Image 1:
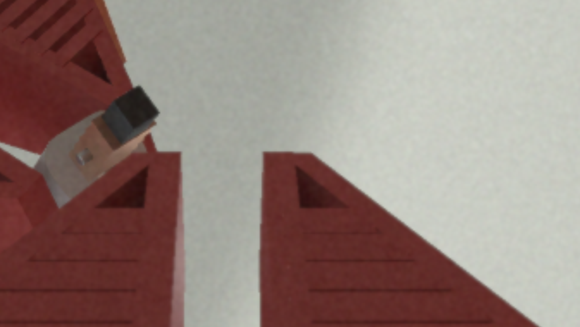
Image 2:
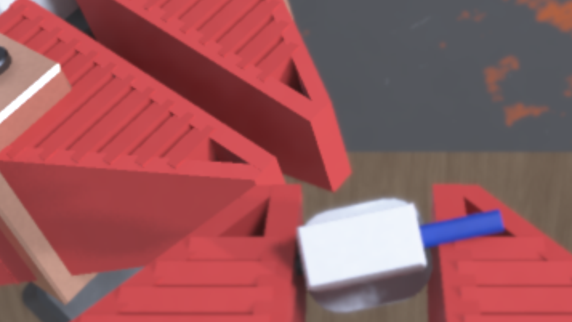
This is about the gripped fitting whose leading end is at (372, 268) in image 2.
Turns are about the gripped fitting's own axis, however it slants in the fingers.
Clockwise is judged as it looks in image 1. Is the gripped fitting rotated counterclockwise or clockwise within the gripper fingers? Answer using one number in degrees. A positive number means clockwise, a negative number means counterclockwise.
12

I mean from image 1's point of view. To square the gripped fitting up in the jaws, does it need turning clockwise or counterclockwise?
Counterclockwise

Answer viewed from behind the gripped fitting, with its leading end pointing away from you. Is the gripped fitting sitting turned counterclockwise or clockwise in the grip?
Counterclockwise

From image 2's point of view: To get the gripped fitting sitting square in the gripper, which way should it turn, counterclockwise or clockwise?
Clockwise
